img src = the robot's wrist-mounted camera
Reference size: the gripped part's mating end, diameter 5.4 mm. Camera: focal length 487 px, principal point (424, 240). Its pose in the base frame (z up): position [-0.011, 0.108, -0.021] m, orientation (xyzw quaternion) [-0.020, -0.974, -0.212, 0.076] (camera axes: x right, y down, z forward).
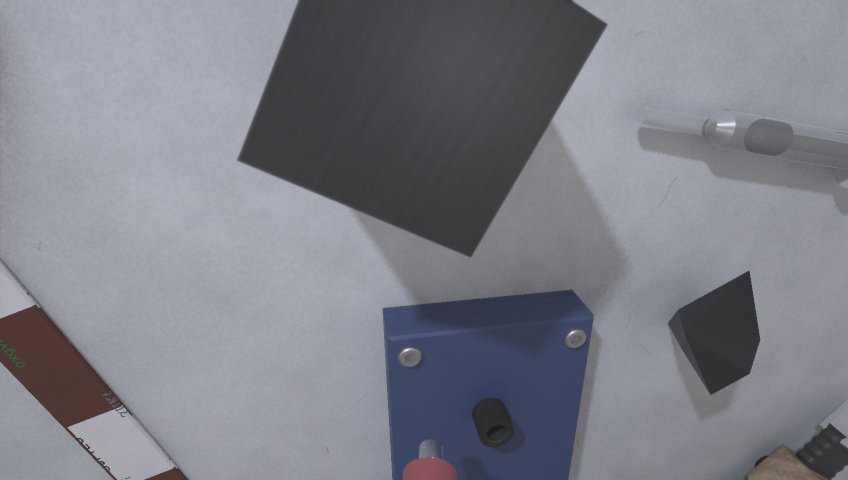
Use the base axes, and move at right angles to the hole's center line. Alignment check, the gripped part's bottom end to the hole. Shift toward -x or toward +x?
-x
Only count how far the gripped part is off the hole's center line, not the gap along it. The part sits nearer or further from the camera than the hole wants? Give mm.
Nearer, 14.9 mm.
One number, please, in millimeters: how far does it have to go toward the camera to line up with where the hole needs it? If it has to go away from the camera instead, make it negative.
-14.9 mm
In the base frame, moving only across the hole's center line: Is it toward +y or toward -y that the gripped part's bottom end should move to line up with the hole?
+y
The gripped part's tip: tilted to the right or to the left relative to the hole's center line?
right
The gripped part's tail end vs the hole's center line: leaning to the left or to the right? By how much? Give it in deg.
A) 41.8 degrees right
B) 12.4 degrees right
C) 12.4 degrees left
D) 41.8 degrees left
C
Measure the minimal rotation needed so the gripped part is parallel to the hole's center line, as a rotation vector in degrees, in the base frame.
[3, -12, 0]
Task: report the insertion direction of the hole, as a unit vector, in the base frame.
[0.00, 0.00, -1.00]
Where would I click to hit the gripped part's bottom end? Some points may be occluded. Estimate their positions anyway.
(431, 447)
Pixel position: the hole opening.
(497, 434)
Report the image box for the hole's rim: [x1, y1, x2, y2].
[486, 425, 507, 442]
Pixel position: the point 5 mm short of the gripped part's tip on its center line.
(430, 465)
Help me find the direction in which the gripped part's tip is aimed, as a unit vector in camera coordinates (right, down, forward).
[0.05, -0.46, 0.89]
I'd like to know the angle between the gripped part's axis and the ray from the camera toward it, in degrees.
50.6 degrees
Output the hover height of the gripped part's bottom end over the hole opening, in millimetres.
10.8 mm
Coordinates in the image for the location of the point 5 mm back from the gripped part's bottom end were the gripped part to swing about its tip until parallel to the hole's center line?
(435, 464)
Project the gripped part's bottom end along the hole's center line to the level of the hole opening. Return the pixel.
(424, 413)
